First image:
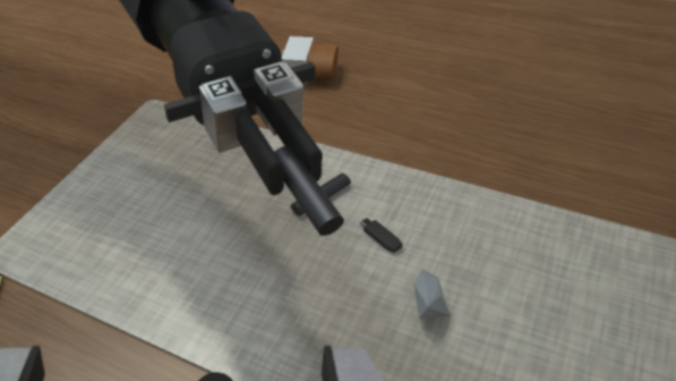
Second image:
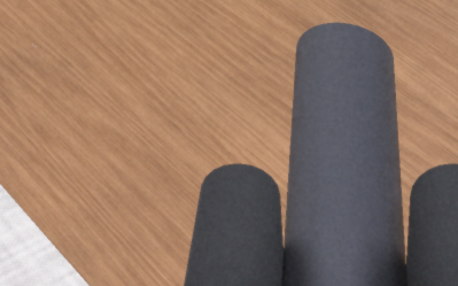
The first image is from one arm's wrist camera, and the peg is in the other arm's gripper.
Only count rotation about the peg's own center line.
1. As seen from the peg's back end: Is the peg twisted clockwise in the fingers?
Yes
